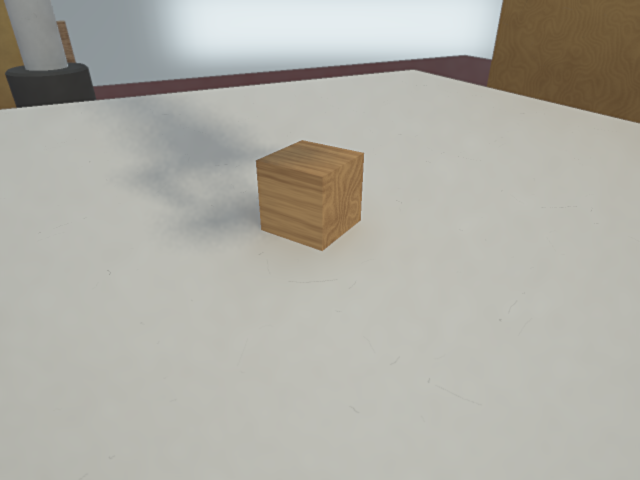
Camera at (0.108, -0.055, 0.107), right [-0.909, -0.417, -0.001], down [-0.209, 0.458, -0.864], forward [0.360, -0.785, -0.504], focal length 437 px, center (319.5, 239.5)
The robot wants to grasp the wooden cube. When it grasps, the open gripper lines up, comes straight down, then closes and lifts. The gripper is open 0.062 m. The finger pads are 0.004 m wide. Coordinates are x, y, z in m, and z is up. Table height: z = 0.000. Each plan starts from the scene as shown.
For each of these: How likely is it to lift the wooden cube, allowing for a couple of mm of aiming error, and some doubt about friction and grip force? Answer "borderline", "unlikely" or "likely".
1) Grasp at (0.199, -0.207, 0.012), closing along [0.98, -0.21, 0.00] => unlikely
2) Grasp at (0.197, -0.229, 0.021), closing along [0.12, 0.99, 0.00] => likely
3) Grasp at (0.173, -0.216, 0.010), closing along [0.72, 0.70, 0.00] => unlikely
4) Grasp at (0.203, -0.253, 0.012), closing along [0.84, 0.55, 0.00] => unlikely
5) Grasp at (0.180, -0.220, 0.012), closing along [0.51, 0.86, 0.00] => unlikely
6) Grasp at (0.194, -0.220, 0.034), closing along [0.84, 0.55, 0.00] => unlikely
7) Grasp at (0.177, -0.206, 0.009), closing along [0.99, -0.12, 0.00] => unlikely
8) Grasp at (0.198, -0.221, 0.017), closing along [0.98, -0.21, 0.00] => likely
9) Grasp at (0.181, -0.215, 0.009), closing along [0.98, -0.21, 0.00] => unlikely
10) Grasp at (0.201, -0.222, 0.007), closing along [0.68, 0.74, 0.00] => unlikely
